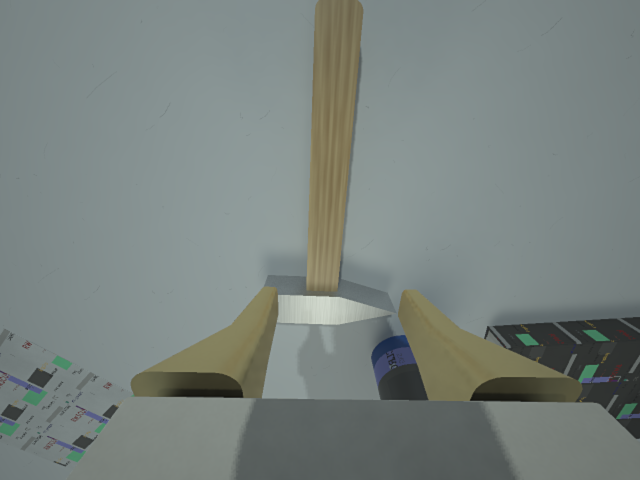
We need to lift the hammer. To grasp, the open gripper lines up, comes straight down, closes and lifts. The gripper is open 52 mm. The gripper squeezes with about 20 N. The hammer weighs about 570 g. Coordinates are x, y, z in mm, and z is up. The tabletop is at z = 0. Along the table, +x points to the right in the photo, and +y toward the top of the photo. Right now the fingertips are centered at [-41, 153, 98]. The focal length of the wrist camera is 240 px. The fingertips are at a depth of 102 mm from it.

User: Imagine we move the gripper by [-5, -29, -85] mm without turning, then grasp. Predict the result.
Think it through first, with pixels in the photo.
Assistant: Open fingertips: [291, 263] and [356, 265]
Their height above the table: 14 mm
Way in: clear.
The fingers overlap it by 7 mm from their tips.
Width at the pads: 24 mm
Once gripped, the pads press on it head-on.
Weight: about 570 g
Center of mass: [317, 289], 25 mm horizontally from the middle of where it's gripped
The pads can hold that.
Answer: It's held firmly, and lifts cleanly.

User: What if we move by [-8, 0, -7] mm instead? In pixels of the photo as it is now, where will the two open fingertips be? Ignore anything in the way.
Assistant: [262, 291] and [377, 293]

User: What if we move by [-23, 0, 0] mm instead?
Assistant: [224, 301] and [346, 303]
